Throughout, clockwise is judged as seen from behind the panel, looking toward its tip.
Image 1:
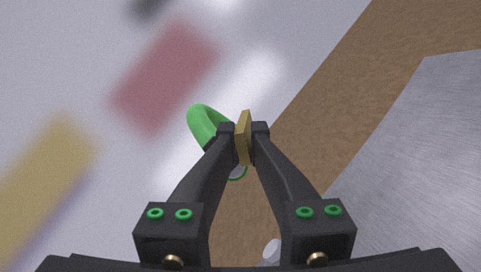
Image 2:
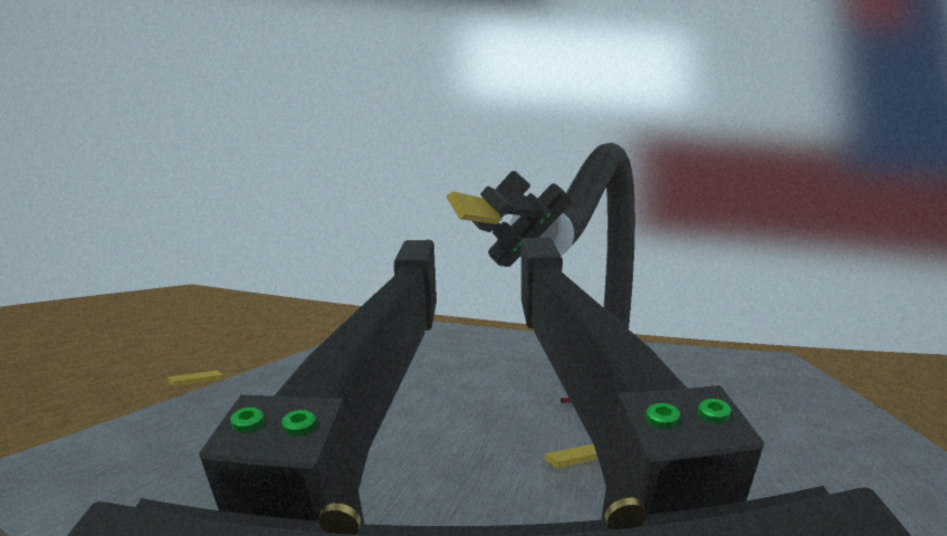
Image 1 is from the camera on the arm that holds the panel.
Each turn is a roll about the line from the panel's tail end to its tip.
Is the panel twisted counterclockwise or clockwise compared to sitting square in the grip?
counterclockwise
